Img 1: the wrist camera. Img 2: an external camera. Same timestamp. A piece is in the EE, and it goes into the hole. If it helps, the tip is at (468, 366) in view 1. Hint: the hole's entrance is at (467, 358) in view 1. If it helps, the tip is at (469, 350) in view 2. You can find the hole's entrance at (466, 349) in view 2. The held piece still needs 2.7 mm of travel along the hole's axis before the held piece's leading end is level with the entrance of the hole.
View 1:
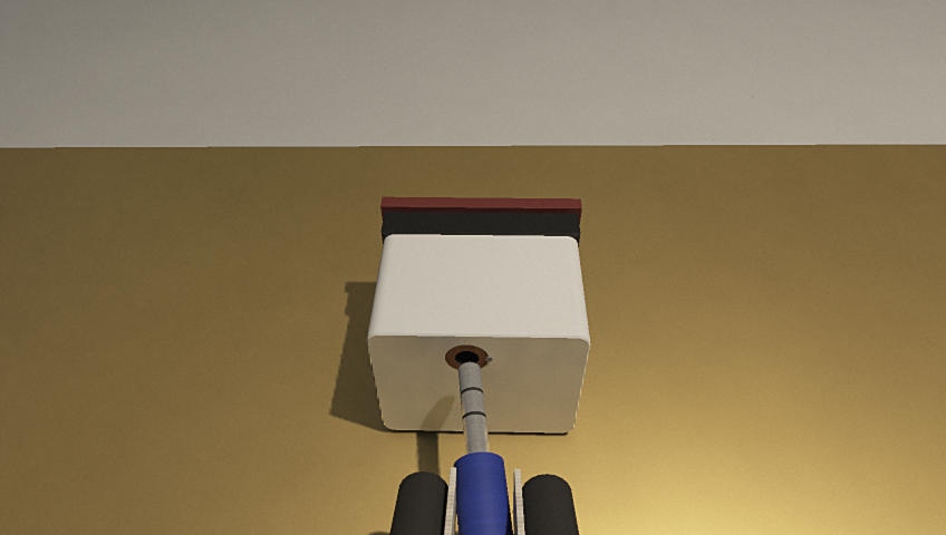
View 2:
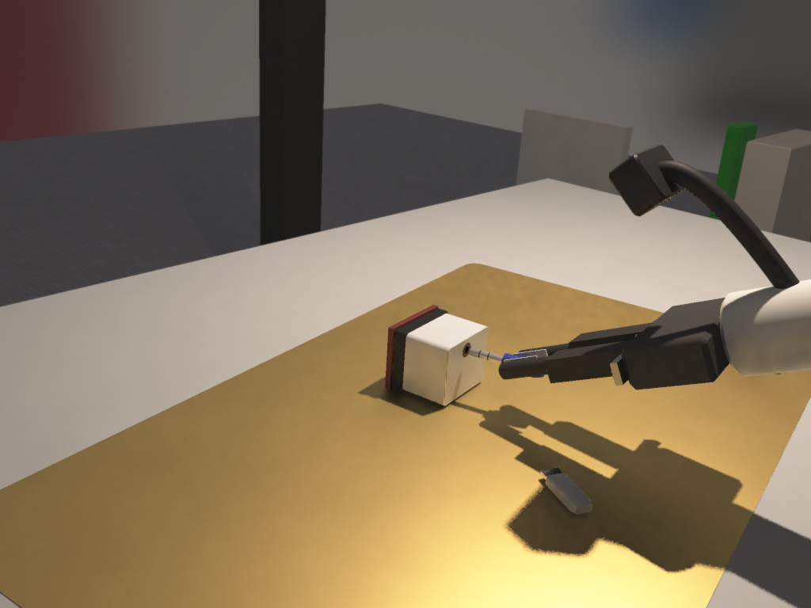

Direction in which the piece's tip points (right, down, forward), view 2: [-0.87, -0.24, 0.43]
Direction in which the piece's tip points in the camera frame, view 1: [-0.09, -0.71, 0.70]

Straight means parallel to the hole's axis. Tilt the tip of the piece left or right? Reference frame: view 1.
Right

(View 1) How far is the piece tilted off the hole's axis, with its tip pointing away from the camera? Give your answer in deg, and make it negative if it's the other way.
0
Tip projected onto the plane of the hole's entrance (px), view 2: (466, 349)
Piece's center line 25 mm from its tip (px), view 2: (498, 359)
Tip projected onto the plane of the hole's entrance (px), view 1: (469, 358)
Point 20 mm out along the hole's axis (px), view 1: (464, 419)
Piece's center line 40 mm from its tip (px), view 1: (482, 502)
